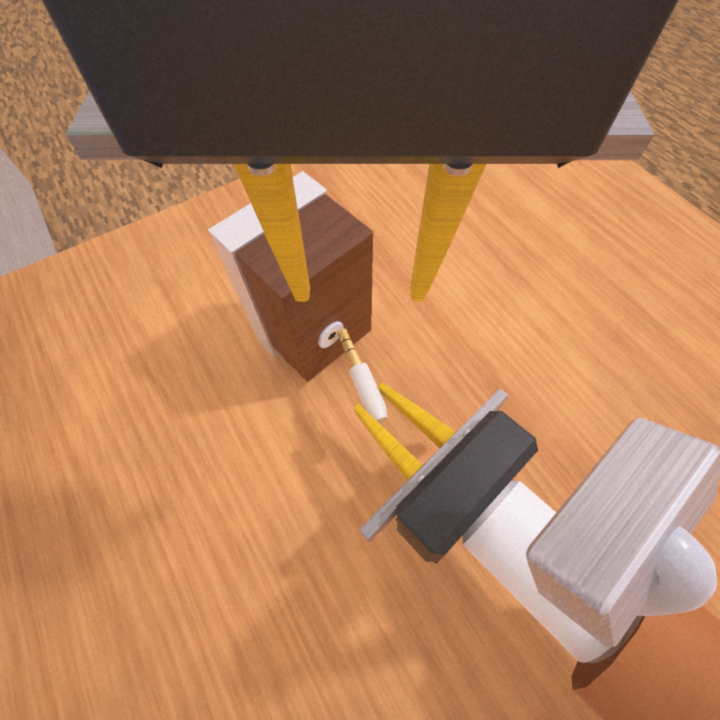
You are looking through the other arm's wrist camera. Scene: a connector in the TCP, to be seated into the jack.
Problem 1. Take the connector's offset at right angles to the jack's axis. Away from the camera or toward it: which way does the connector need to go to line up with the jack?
toward
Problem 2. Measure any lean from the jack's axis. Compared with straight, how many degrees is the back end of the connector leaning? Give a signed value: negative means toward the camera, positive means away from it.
-9°
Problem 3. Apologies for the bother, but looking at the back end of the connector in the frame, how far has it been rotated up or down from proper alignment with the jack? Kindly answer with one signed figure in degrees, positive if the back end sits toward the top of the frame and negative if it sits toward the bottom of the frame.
-20°
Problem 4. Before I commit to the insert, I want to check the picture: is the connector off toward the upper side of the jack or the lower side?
It's off toward the upper side in the picture.
